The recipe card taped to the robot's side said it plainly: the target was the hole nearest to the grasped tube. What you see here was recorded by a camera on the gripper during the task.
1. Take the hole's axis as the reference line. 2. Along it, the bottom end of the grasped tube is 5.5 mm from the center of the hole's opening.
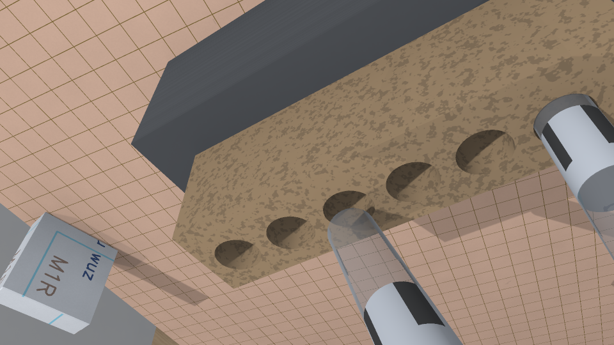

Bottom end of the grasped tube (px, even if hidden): (350, 229)
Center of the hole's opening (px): (348, 209)
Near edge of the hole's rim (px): (347, 190)
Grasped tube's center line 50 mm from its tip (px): (406, 328)
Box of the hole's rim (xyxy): [323, 190, 374, 226]
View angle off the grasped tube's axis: 28 degrees
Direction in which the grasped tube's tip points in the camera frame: [-0.15, -0.30, 0.94]
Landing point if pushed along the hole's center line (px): (349, 216)

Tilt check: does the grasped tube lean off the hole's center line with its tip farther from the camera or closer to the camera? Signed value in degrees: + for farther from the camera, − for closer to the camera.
+23

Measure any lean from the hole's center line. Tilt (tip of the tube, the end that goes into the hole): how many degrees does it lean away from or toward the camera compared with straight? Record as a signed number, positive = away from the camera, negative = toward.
23°

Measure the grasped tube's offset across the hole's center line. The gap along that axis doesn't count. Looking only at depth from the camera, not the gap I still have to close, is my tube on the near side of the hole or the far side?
It's on the far side.

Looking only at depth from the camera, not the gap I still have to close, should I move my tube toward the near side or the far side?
Toward the near side.

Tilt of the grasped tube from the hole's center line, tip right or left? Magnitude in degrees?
Left, 11 degrees

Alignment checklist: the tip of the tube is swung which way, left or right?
left
